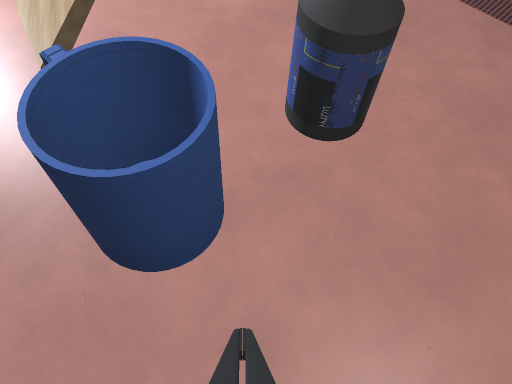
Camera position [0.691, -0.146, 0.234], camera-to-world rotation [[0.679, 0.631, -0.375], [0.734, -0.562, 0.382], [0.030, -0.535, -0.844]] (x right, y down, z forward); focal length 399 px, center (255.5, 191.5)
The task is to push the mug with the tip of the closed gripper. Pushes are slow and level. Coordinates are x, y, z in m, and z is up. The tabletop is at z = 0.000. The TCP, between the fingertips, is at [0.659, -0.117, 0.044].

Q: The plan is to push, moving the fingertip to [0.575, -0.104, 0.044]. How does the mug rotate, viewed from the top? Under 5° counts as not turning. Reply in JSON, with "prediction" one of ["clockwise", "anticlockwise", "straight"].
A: {"prediction": "straight"}

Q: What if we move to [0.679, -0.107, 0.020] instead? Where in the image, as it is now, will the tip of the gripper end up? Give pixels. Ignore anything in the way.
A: [284, 360]

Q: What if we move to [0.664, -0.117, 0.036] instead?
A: [250, 344]

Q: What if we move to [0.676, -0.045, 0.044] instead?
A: [369, 260]
